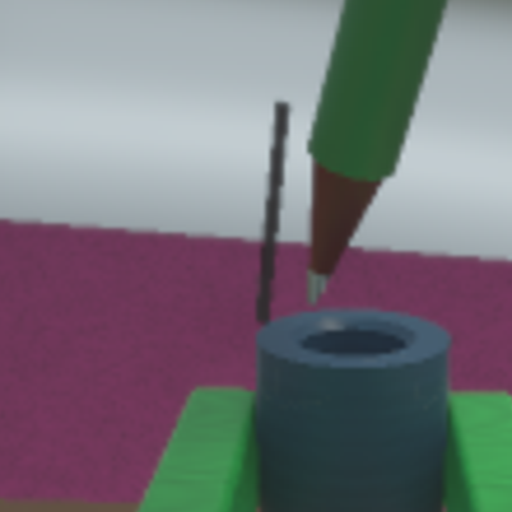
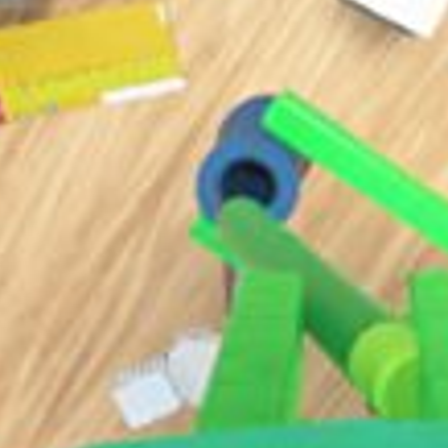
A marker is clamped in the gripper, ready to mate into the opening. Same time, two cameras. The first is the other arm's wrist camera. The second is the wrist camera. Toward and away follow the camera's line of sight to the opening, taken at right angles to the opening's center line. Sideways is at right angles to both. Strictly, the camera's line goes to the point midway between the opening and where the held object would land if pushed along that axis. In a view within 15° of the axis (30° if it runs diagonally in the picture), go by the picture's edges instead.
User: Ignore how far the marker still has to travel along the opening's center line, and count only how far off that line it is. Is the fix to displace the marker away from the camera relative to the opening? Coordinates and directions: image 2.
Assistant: No

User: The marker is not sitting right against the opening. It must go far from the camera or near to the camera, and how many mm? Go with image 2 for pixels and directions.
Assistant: Near to the camera, by 5 mm.

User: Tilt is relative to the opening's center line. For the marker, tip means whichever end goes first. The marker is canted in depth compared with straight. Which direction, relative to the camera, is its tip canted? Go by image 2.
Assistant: Away from the camera

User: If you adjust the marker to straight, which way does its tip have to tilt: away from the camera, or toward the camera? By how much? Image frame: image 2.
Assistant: Toward the camera, 11.7 degrees

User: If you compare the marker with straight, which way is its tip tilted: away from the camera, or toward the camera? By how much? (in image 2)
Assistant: Away from the camera, 11.7 degrees

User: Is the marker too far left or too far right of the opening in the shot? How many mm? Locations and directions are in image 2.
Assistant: Left, 5 mm

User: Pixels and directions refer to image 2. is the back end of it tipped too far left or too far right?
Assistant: right

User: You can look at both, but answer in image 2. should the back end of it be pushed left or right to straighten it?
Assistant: left
